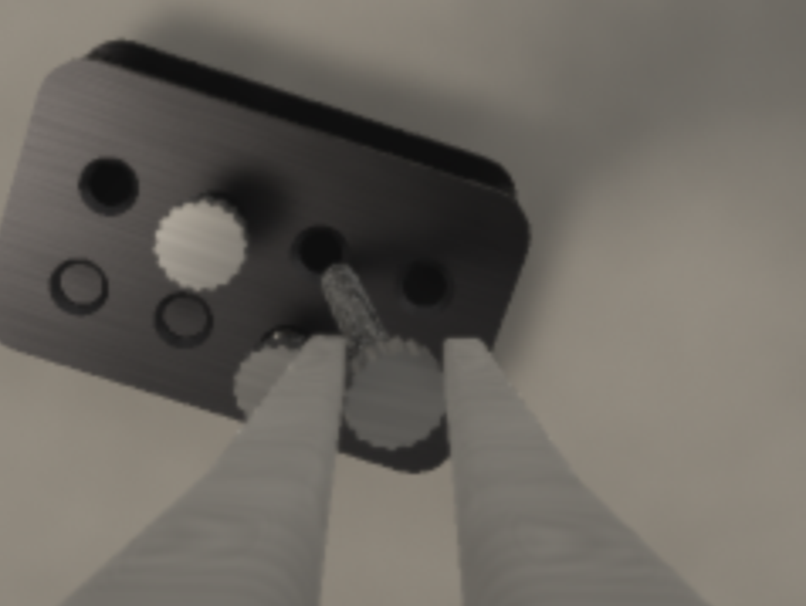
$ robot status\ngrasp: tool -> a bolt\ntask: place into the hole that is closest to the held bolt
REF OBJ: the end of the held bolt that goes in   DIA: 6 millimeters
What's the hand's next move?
Tilt the bolt's back end 15 deg left and 2 deg to the near side, pivoting on its tip. Move the bolt 3.8 mm left and 1.7 mm to the near side. Then slide it straight in.
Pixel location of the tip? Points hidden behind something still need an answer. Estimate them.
[338, 280]
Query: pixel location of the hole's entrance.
[320, 254]
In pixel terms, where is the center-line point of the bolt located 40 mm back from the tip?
[395, 396]
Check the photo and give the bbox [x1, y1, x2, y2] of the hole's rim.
[298, 233, 342, 275]
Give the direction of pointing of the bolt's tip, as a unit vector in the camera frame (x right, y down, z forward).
[-0.22, -0.26, 0.94]
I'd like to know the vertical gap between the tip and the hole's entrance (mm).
6.8 mm
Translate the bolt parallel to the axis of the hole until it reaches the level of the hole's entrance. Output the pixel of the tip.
[340, 268]
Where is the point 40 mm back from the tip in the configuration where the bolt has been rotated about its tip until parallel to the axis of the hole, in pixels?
[322, 374]
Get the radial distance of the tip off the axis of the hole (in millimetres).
4.1 mm
